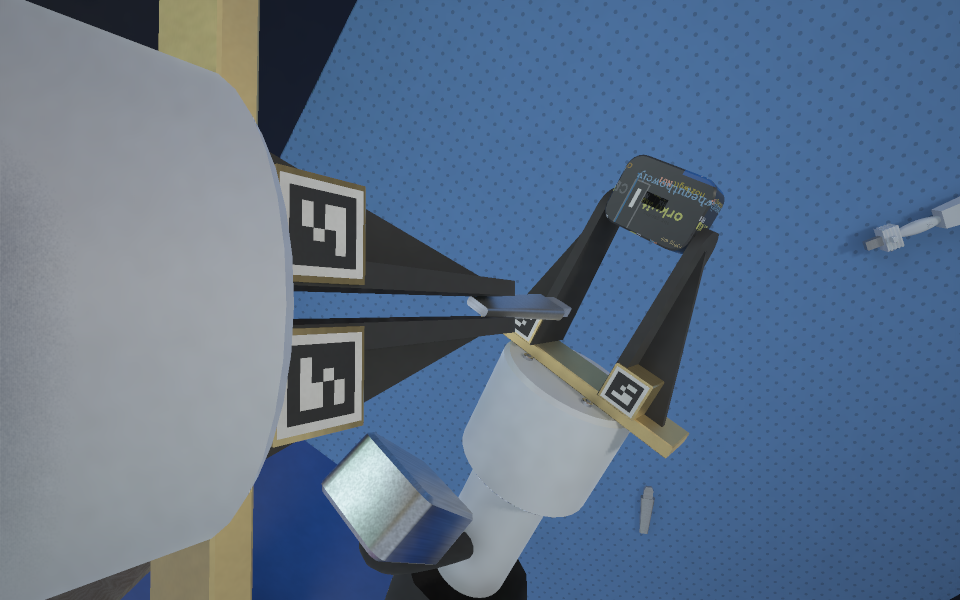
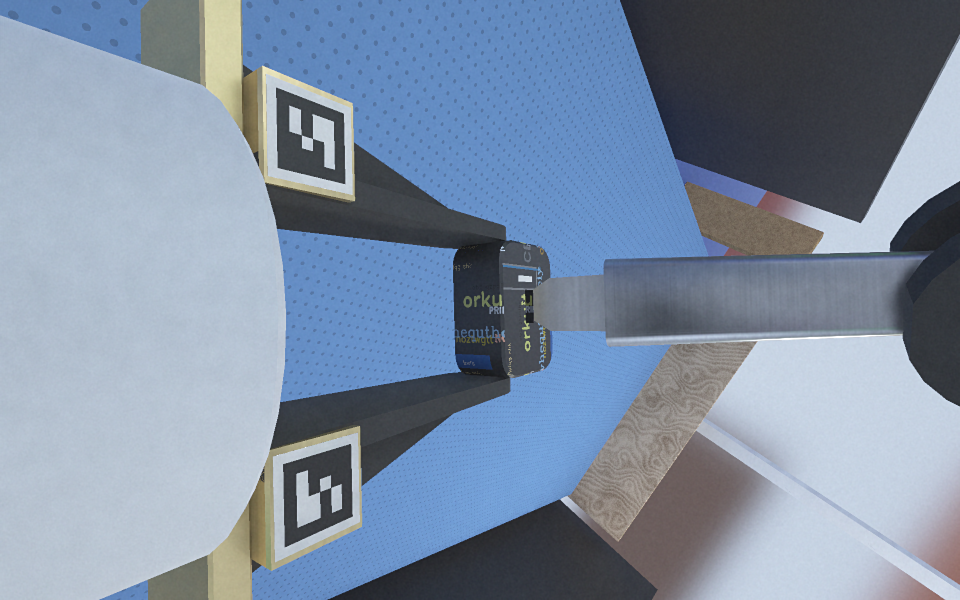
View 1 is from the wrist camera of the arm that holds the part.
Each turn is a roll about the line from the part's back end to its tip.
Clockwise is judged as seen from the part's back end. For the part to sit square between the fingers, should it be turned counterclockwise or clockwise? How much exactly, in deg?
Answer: Counterclockwise, 30°
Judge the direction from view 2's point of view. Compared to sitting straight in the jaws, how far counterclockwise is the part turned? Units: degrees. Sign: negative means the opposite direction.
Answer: -30
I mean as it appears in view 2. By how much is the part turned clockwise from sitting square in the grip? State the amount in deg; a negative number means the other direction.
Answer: 30
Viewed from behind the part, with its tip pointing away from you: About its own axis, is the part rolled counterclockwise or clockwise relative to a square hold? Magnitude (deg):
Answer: Clockwise, 30°
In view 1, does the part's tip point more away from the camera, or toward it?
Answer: Away
